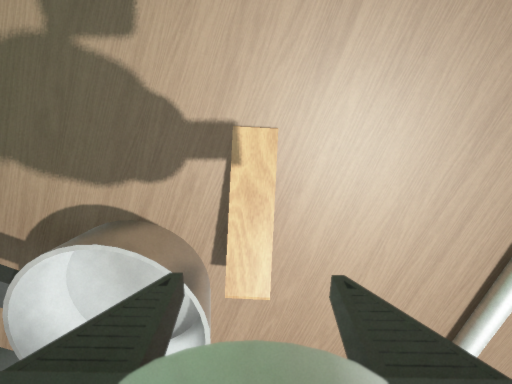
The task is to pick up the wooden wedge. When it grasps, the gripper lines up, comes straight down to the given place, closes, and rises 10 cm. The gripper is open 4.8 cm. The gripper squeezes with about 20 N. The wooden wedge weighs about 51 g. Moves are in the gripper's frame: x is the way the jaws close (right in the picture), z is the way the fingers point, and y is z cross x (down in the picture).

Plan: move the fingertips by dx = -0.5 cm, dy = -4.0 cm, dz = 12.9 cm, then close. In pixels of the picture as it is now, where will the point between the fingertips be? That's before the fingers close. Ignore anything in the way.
(251, 119)

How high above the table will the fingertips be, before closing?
1.0 cm

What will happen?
The fingers miss it, and close on air.

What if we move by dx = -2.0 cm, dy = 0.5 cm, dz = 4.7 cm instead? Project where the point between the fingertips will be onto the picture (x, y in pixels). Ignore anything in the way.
(215, 233)

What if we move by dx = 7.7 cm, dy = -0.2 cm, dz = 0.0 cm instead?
(494, 283)

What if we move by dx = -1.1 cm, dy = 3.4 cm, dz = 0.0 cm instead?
(225, 364)

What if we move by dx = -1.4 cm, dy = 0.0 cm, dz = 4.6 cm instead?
(228, 224)

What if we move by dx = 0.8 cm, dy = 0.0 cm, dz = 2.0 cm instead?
(277, 253)

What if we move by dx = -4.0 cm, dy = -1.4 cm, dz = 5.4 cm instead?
(175, 191)

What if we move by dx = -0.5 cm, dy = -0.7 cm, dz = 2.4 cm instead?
(244, 232)
